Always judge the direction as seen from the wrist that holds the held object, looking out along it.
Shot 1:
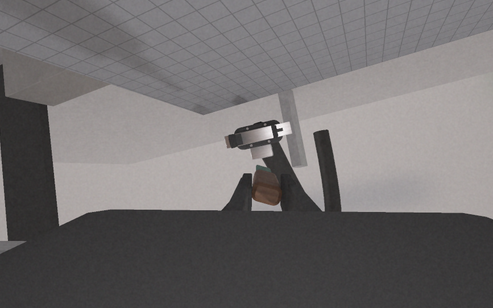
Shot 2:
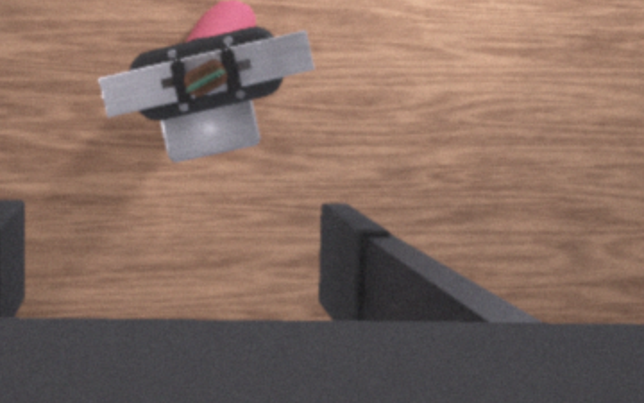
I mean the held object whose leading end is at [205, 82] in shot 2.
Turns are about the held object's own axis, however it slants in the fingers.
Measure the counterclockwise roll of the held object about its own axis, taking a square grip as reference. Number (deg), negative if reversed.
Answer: -15
